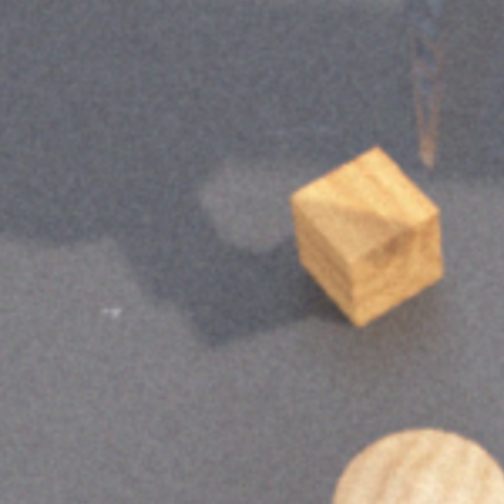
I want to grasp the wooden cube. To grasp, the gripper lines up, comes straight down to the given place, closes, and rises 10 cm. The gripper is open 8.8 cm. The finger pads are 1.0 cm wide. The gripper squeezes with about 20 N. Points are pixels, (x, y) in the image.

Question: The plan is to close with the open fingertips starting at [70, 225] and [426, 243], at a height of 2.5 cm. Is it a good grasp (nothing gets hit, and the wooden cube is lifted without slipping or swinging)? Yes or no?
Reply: No
